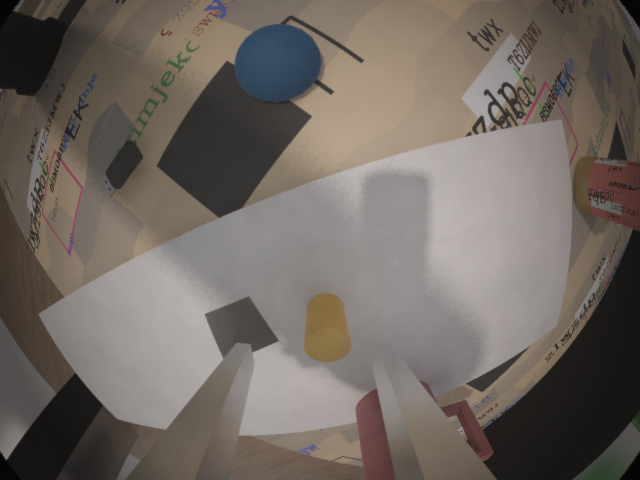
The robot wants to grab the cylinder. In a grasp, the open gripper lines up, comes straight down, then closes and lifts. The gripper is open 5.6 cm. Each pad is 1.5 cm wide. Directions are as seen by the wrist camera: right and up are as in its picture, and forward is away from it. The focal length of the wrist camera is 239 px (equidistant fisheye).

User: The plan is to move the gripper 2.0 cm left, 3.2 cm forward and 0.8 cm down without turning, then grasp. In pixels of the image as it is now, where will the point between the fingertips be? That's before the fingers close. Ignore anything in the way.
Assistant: (279, 341)

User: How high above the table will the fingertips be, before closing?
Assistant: 1.1 cm

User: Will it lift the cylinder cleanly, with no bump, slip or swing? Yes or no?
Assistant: No
